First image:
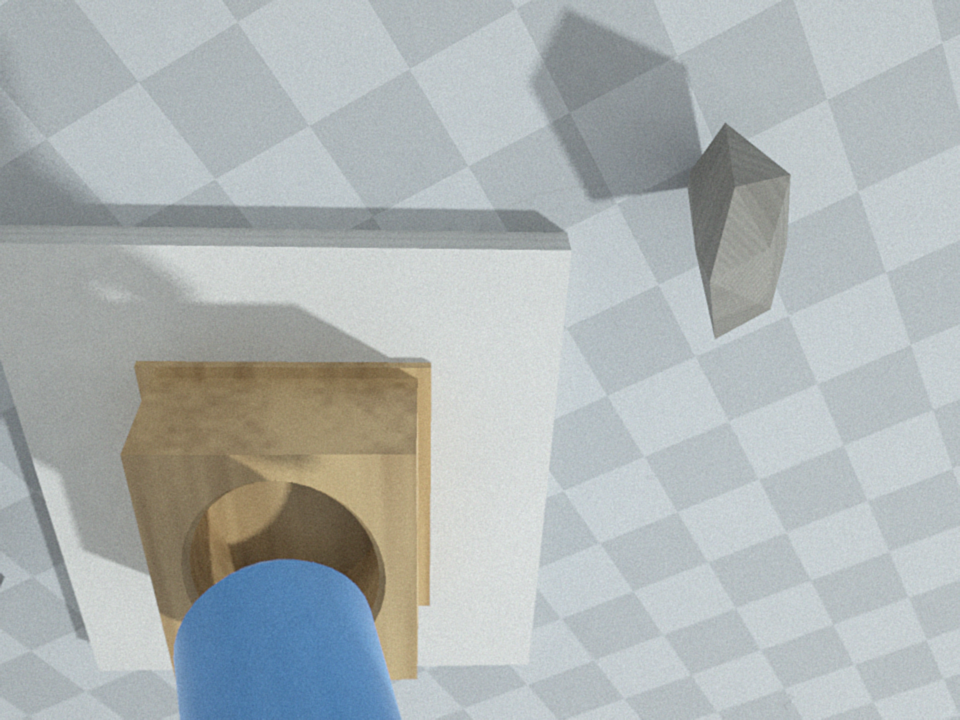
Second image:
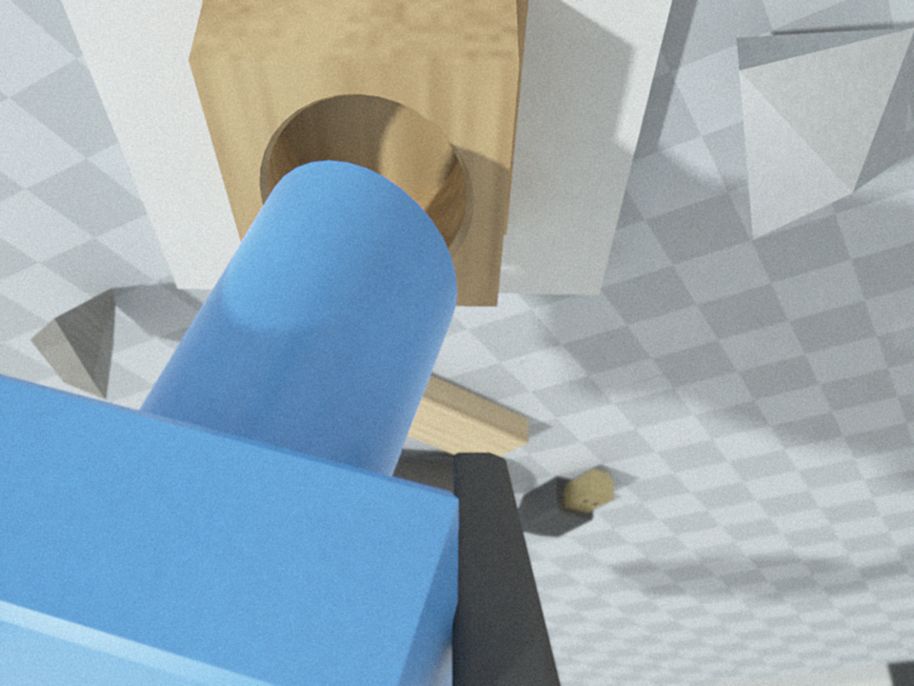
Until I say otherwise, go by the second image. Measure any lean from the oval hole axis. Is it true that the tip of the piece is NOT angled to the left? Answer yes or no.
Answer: yes

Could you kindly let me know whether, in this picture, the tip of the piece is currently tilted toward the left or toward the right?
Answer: The tip is tilted toward the right.

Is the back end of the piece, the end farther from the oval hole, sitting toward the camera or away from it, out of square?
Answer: Toward the camera
